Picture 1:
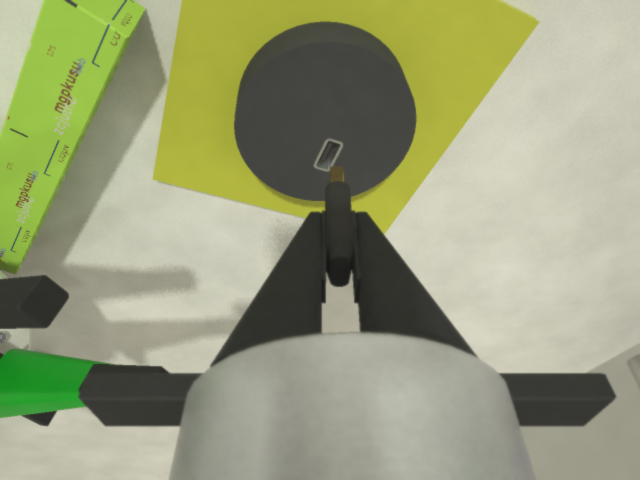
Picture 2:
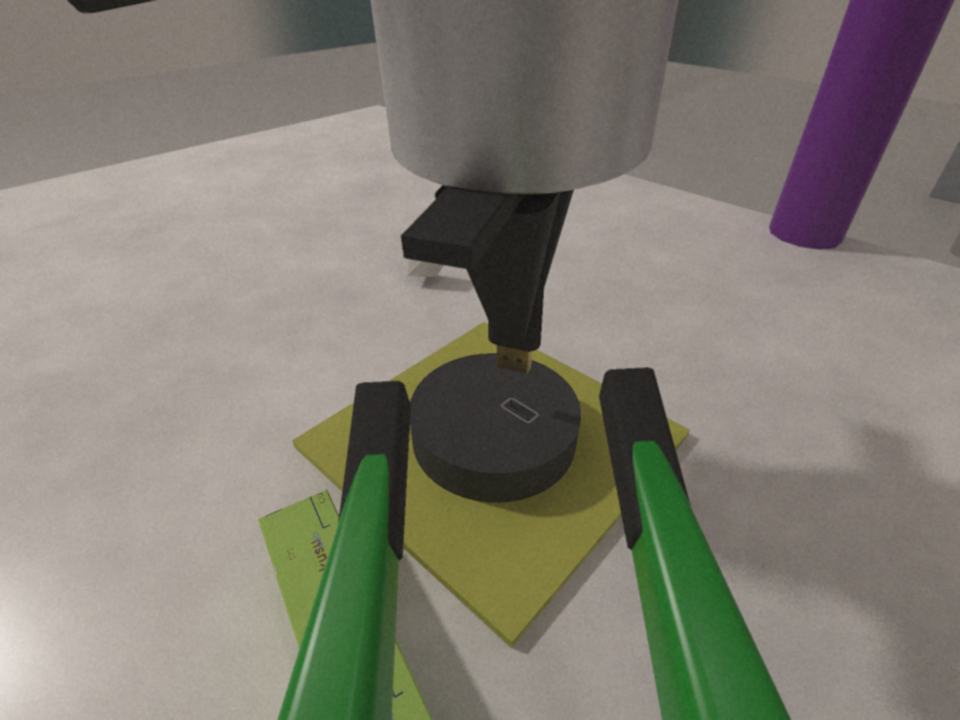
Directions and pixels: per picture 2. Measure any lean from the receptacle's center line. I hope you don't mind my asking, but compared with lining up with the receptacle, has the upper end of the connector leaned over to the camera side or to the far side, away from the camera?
Camera side
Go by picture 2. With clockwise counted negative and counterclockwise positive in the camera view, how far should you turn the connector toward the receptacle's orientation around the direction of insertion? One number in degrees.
-22°
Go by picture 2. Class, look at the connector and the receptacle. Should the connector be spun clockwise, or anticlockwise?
clockwise
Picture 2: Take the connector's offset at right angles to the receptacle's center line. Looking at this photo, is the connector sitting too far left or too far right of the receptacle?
It's sitting too far left.
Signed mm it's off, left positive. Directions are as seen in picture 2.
3 mm
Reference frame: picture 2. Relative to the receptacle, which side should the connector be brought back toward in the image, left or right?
Right
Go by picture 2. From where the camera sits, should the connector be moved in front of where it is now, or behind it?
in front
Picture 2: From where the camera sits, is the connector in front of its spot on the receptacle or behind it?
behind
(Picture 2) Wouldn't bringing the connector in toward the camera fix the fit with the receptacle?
Yes
